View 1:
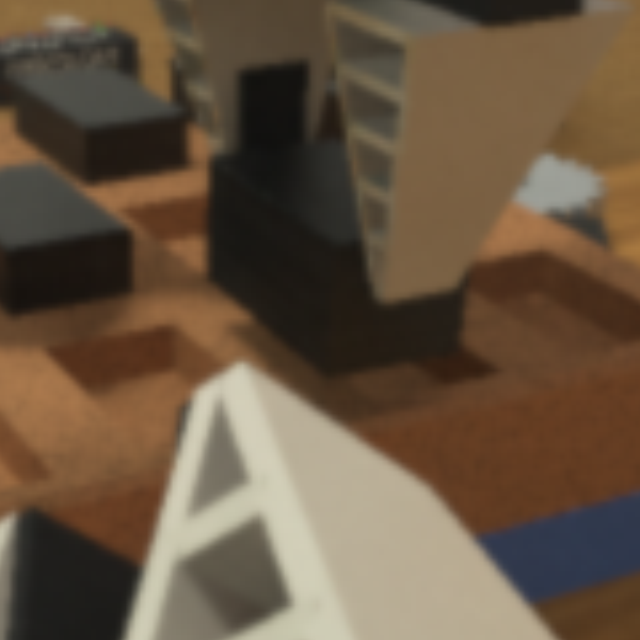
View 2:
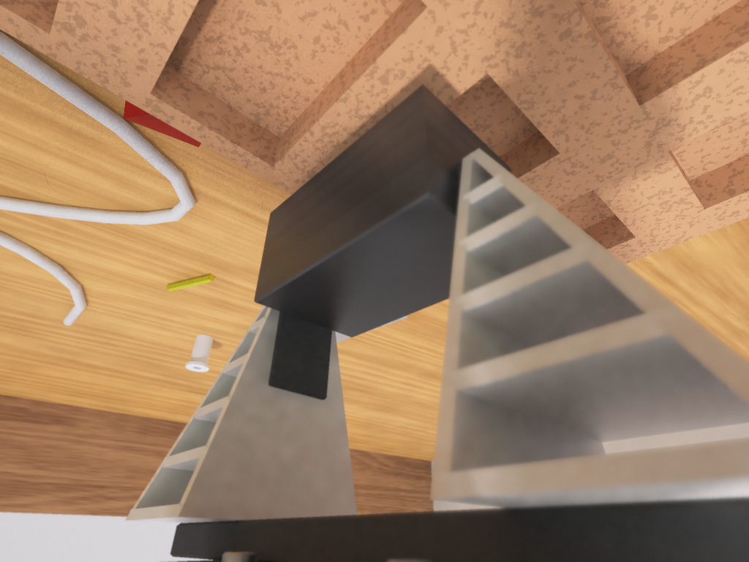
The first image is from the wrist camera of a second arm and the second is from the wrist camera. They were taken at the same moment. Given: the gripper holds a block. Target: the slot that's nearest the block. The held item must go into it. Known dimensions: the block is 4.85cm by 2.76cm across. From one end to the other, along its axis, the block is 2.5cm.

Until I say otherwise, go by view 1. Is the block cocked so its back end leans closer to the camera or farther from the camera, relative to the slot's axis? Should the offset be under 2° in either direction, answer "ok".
ok
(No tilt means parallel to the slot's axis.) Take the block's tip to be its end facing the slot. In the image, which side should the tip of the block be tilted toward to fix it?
Right
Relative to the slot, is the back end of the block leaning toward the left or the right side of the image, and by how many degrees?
Toward the right side, 2 degrees
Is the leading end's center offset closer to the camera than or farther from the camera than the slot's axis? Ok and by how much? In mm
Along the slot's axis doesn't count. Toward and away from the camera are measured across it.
11.8 mm closer
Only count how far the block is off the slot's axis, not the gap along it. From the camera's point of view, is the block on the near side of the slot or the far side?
The near side.
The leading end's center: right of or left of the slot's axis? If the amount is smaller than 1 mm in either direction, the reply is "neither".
left
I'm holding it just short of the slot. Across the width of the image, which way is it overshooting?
To the left.
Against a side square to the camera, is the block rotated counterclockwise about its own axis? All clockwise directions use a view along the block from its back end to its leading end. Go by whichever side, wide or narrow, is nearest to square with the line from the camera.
yes
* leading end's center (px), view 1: (326, 315)
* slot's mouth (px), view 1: (371, 338)
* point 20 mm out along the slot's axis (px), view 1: (377, 240)
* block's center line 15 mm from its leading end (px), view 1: (332, 239)
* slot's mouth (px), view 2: (437, 178)
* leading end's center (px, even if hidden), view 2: (381, 190)
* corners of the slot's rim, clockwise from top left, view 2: (330, 200), (487, 73), (560, 153), (405, 244)
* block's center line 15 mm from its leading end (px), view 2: (380, 246)
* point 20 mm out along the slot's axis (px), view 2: (442, 244)
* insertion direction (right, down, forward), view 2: [0.01, -0.85, 0.53]
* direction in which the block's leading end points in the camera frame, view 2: [0.02, -0.86, 0.50]
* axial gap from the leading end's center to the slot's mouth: 9.4 mm
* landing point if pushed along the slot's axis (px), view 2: (382, 161)
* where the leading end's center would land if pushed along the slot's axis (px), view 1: (324, 362)
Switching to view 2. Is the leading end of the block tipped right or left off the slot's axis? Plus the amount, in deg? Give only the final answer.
0°
